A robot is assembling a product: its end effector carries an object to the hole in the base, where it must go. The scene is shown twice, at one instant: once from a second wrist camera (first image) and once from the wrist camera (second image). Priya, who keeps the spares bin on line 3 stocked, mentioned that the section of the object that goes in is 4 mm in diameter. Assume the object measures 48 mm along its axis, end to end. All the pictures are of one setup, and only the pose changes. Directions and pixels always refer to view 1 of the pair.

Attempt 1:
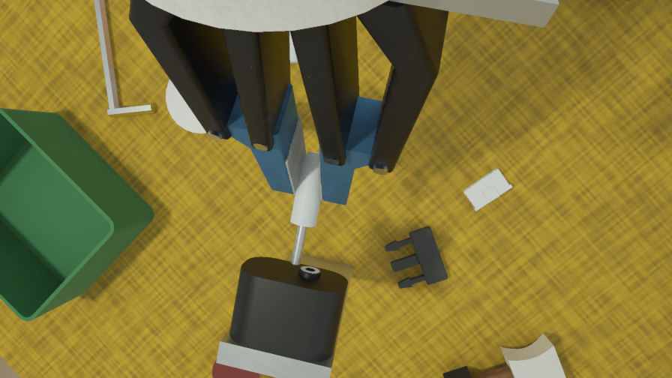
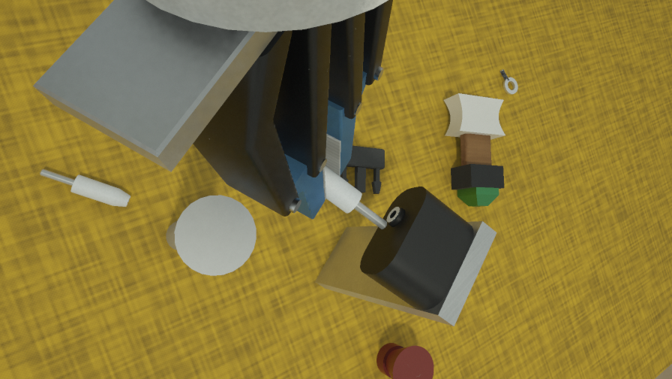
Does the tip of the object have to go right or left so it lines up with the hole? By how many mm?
6.7 mm right

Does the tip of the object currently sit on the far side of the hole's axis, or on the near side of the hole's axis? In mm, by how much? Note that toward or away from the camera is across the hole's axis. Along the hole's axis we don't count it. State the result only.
0.5 mm to the far side
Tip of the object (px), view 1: (295, 264)

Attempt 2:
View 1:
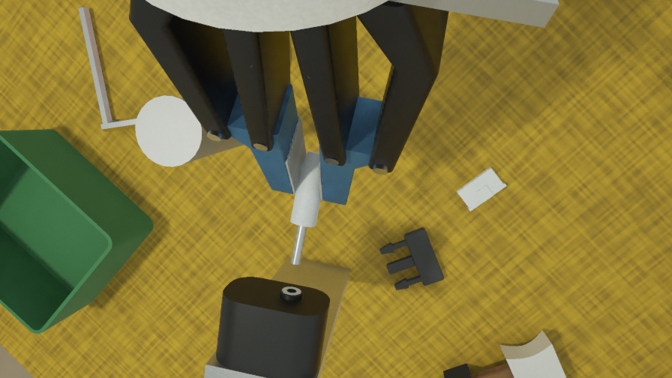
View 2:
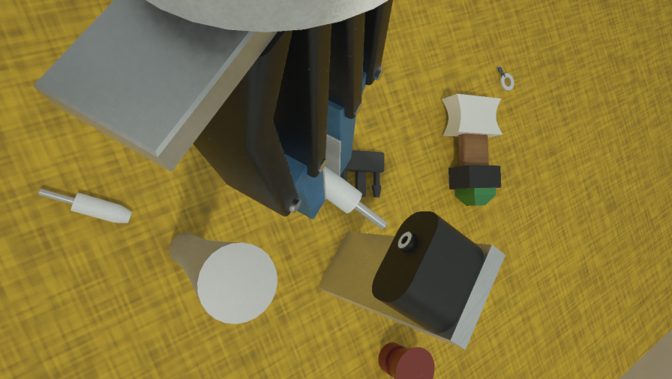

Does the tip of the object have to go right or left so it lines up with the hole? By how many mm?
0.0 mm

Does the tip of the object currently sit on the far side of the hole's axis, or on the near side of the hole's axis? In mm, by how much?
0.1 mm to the near side
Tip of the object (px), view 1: (295, 264)
